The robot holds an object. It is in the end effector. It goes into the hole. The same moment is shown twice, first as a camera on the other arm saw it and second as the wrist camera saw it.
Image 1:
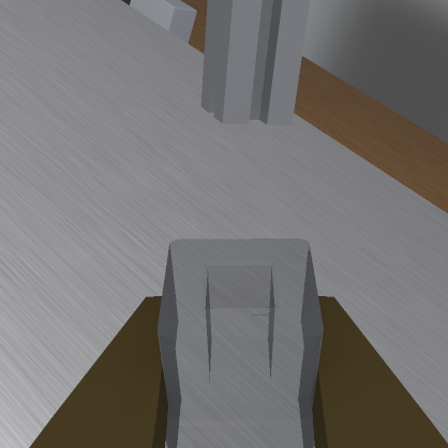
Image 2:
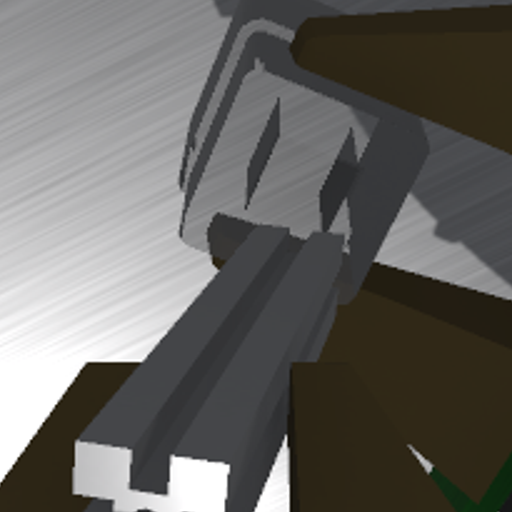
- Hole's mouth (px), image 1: x=239, y=283
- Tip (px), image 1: x=245, y=115
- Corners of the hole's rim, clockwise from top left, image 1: x=207, y=262, x=271, y=262, x=275, y=305, x=205, y=305
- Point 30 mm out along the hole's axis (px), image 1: x=239, y=116
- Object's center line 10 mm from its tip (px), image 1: x=253, y=36
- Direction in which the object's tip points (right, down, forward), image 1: [-0.10, 0.85, 0.52]
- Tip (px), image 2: x=297, y=271
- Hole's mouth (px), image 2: x=301, y=192
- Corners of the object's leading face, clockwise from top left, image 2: x=258, y=223, x=345, y=234, x=334, y=318, x=250, y=307
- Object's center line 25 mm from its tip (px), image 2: x=262, y=329
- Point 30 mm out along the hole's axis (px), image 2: x=304, y=283
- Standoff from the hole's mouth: 2.94 cm
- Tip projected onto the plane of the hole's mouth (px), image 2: x=294, y=183
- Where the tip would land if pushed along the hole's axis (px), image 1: x=244, y=278
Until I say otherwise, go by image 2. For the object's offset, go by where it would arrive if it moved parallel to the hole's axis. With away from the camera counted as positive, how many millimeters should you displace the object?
1.3 mm
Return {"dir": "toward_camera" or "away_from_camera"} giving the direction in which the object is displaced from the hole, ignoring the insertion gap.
{"dir": "toward_camera"}
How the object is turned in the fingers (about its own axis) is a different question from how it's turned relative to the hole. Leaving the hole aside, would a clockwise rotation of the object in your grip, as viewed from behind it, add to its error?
Yes
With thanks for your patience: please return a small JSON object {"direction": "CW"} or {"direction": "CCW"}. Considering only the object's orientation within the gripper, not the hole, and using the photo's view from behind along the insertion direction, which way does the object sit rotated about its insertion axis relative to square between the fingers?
{"direction": "CW"}
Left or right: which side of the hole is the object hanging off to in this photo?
left
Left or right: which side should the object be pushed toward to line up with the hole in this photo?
right
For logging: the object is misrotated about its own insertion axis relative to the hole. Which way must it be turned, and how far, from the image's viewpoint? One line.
clockwise 18.7 degrees
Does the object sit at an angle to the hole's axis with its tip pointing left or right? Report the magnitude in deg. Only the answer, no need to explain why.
8.1° right
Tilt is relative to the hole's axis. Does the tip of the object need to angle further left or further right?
Further left
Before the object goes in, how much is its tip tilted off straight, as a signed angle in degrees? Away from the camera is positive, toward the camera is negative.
+10.8°
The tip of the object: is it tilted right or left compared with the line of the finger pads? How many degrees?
11.1° right
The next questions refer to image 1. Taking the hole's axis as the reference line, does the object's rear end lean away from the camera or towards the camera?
Away
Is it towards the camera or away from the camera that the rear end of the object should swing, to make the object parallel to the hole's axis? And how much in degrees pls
12.1° towards
